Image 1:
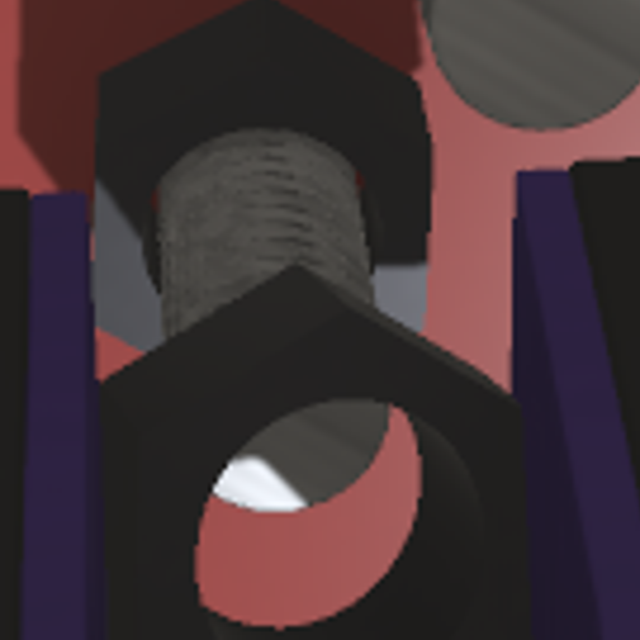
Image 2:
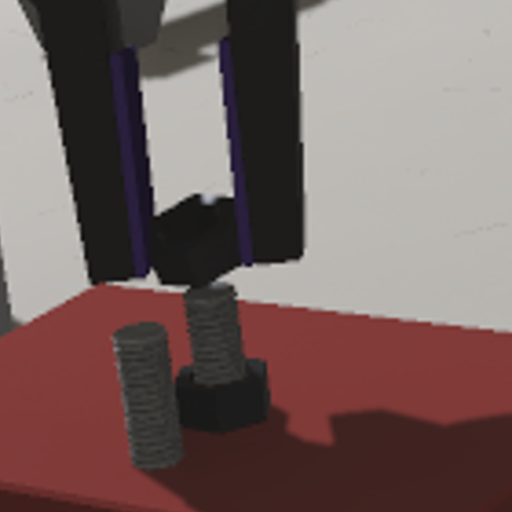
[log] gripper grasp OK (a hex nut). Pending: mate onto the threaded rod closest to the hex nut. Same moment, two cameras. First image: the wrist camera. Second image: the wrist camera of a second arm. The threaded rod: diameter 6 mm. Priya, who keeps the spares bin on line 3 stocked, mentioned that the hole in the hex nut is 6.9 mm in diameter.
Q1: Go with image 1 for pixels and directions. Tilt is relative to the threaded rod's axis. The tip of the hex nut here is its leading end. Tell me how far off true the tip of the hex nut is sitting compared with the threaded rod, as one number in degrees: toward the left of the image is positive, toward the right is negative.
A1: 13°
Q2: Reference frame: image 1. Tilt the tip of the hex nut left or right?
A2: Right
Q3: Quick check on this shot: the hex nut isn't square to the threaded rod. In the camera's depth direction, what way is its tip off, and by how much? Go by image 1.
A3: Away from the camera, 14°
